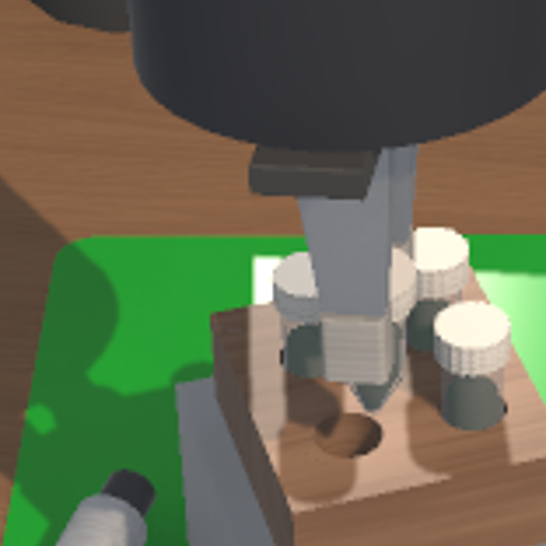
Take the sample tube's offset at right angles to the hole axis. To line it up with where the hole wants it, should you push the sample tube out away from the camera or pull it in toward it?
Push out
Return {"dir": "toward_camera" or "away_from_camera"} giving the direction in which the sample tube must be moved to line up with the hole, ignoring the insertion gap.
{"dir": "away_from_camera"}
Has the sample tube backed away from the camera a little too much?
No
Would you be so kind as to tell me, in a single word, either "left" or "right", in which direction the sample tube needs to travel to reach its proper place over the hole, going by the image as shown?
left
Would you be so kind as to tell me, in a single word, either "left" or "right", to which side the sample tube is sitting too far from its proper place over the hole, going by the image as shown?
right
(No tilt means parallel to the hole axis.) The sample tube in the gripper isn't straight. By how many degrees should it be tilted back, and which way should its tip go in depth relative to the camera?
8°, tip toward the camera
